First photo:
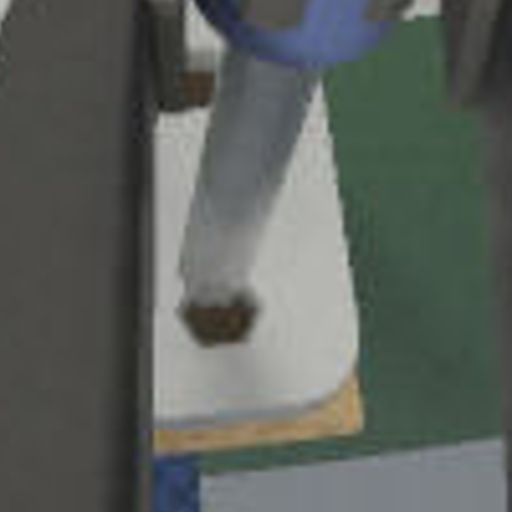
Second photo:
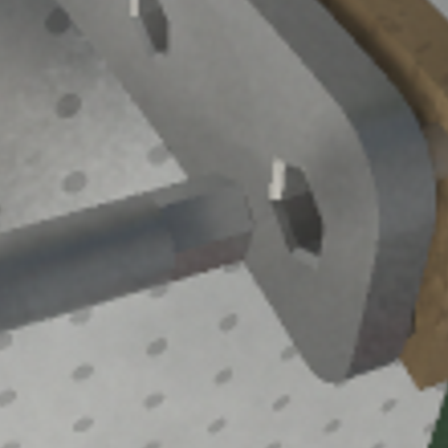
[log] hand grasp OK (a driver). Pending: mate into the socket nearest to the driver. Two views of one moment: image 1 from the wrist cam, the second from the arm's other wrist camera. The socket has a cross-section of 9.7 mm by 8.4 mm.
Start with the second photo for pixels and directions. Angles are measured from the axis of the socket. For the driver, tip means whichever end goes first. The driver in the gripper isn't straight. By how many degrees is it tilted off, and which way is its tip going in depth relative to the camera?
6.3°, tip away from the camera
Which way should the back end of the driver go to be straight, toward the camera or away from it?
Away from the camera, by 6.3°.
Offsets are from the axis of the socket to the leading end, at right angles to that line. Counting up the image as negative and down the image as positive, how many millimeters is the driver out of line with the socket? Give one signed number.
-1.6 mm
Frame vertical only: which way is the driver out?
Toward the top
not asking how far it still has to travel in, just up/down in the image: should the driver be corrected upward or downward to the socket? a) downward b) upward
a
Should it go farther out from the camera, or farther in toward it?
Farther in toward the camera, 2.2 mm.
